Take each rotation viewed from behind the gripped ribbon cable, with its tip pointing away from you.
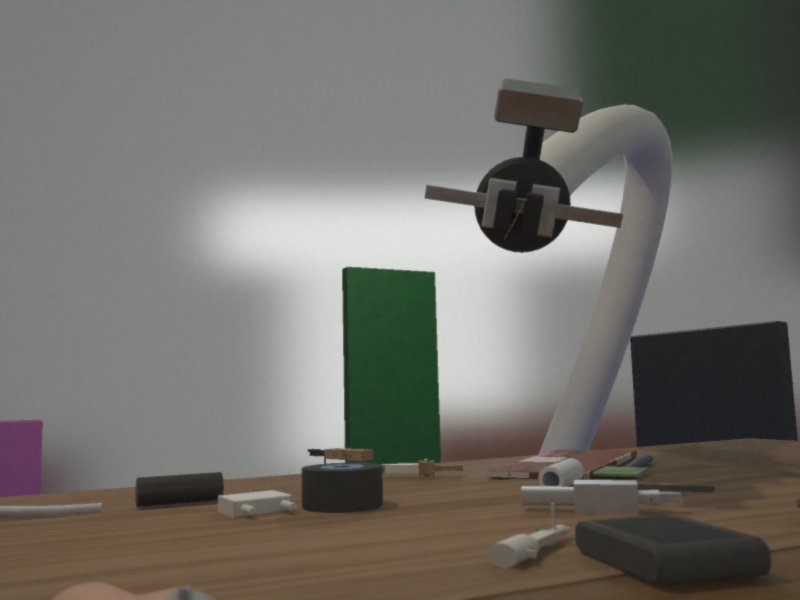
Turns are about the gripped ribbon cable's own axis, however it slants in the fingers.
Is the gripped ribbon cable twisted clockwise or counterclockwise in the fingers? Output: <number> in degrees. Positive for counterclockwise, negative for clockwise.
+19
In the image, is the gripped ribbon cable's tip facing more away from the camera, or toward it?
Toward
